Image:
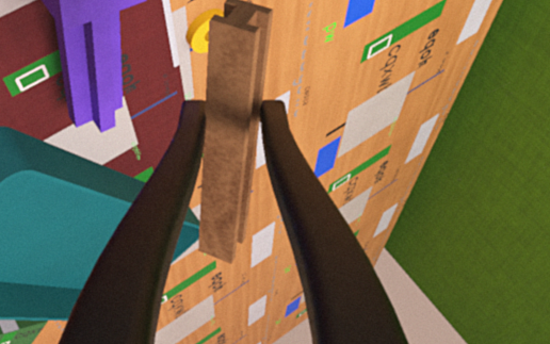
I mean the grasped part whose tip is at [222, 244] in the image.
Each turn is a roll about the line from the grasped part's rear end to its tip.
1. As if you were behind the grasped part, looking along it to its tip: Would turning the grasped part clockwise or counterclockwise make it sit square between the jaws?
Counterclockwise

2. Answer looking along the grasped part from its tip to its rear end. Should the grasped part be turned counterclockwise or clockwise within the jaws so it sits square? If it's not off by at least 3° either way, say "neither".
Clockwise

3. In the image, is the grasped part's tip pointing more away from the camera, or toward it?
Away

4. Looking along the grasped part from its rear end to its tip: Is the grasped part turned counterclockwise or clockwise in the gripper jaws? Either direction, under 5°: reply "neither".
Clockwise
